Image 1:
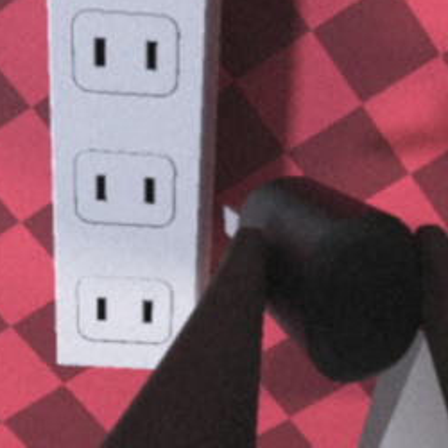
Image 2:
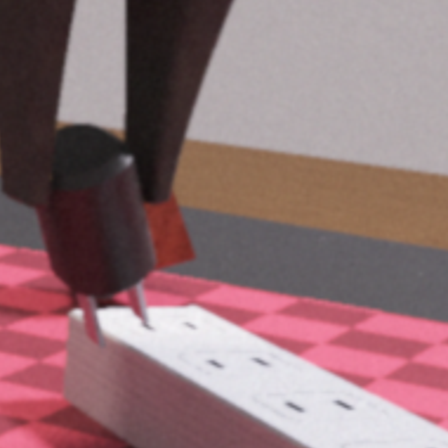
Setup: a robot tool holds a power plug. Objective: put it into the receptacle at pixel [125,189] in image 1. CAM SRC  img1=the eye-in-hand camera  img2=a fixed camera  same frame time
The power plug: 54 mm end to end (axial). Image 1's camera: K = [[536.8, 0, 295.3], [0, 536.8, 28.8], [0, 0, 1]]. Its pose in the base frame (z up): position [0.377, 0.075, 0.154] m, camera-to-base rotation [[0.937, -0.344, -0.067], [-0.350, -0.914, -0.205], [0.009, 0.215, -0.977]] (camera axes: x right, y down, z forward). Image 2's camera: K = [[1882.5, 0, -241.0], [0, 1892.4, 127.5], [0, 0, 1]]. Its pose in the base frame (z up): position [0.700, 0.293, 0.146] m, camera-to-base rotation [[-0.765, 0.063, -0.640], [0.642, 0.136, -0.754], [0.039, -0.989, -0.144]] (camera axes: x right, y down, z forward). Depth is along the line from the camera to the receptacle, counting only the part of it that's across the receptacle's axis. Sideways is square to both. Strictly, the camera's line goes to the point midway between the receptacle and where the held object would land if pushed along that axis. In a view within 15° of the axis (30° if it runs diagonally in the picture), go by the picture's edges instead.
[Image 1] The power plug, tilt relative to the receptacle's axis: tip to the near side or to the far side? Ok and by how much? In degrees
Far side, 23 deg
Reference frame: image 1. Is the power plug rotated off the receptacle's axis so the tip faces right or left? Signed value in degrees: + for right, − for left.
-18
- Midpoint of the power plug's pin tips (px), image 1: (252, 212)
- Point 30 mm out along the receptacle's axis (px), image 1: (81, 262)
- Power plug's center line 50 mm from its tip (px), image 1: (362, 293)
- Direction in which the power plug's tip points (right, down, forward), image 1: [-0.43, 0.05, 0.90]
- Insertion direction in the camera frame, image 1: [-0.01, -0.22, 0.98]
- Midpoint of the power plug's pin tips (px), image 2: (119, 330)
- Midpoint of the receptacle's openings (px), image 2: (238, 363)
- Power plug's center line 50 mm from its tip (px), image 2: (78, 161)
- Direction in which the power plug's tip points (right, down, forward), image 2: [0.28, 0.82, 0.49]
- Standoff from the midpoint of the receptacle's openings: 9.7 mm
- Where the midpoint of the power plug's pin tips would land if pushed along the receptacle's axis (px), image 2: (116, 369)
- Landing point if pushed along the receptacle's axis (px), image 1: (255, 192)
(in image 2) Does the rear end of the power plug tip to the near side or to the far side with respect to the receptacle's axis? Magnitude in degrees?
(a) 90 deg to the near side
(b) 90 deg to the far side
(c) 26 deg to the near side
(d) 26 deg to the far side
c
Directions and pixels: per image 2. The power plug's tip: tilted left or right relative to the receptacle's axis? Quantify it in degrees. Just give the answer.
Right, 13 deg
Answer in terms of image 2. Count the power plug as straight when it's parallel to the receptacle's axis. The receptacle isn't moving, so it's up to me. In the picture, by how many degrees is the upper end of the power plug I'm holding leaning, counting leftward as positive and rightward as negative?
13°
